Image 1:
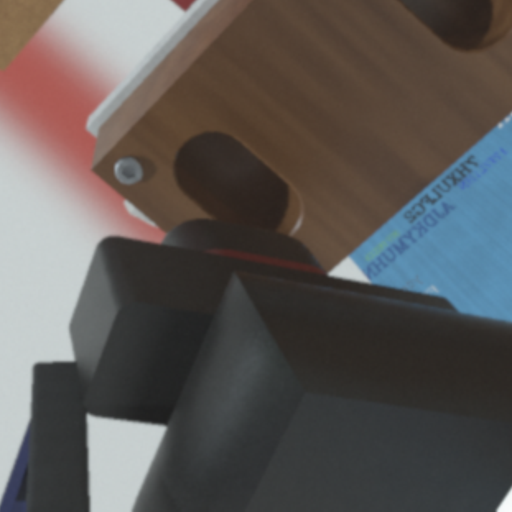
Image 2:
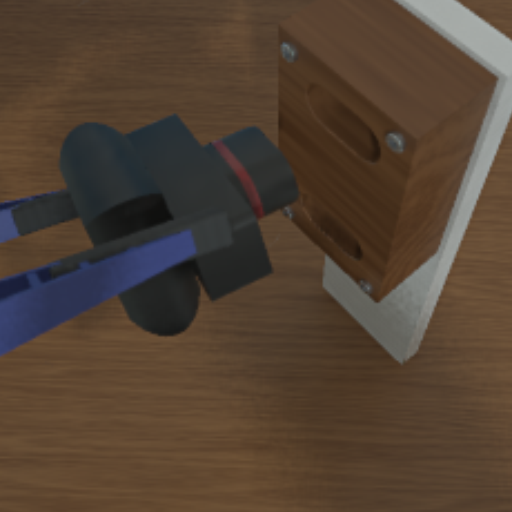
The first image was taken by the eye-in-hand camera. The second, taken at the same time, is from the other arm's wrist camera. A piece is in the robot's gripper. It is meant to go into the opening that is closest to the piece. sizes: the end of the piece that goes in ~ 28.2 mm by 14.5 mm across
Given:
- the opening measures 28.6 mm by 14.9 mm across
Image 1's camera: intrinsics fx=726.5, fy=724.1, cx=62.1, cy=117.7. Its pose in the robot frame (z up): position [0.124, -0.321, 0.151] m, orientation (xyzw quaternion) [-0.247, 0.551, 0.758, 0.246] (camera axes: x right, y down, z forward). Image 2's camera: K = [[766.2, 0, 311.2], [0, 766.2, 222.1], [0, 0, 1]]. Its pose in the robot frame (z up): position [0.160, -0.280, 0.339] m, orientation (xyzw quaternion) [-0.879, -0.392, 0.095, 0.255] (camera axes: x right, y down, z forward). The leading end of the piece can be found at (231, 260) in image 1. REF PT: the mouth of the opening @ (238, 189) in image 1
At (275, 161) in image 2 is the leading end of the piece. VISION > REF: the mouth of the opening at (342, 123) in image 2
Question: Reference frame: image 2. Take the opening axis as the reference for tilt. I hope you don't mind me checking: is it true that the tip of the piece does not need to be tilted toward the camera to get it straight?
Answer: Yes
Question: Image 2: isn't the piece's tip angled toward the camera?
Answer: yes
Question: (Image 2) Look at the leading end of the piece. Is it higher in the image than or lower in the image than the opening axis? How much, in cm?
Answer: higher, 0.19 cm
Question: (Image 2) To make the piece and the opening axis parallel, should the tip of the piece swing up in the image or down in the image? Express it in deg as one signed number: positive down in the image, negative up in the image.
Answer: -11
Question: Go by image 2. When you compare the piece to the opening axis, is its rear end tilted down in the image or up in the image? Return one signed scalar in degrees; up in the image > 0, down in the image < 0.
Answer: 11
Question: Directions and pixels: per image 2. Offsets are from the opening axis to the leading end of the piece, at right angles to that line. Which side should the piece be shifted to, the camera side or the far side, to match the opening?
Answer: The far side, 4.9 mm.
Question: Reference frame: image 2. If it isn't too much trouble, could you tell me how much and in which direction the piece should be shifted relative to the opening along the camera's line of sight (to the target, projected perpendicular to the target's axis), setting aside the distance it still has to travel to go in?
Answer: 4.9 mm away from the camera
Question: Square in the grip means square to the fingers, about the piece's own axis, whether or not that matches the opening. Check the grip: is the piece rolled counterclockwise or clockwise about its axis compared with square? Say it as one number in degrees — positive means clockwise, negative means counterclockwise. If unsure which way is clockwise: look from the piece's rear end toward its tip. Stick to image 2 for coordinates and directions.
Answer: 17
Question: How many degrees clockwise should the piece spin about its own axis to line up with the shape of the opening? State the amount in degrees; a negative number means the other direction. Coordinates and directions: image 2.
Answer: 25
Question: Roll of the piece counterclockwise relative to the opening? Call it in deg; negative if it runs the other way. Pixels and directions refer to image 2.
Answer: 25
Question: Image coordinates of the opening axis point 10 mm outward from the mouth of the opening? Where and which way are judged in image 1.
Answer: (245, 209)
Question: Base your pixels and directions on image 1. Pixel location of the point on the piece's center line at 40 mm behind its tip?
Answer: (341, 449)
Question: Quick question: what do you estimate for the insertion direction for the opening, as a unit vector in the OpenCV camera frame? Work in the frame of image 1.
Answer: [0.10, -0.27, 0.96]
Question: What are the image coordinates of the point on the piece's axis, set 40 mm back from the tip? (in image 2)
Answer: (125, 228)
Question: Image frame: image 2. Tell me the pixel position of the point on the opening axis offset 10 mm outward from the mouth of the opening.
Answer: (314, 143)
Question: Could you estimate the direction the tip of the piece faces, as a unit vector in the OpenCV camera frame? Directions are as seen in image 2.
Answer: [0.88, -0.41, 0.24]
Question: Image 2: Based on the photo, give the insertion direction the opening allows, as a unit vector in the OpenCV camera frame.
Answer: [0.74, -0.56, 0.37]
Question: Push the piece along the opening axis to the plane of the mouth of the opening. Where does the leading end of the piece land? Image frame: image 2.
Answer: (345, 112)
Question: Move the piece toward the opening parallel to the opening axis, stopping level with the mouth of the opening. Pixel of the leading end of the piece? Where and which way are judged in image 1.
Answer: (217, 205)
